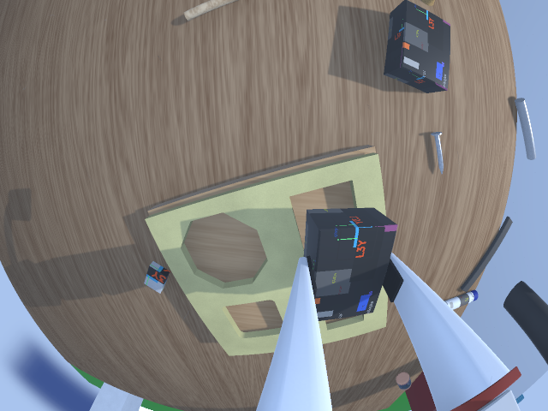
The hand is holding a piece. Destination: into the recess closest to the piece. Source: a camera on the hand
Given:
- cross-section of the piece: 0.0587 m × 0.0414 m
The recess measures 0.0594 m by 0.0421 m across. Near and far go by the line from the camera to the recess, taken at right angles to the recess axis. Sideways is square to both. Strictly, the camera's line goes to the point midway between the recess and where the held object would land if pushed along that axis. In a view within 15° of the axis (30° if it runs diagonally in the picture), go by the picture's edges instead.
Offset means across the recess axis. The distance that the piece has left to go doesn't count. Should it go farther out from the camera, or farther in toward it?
Farther in toward the camera, 6.8 mm.
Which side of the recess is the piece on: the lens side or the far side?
the far side
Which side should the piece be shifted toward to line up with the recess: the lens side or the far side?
the lens side
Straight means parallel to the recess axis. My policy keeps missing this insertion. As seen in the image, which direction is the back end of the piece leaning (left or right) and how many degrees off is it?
Right, 6 degrees
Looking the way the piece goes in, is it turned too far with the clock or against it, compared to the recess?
With it
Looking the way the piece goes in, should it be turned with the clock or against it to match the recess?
Against it
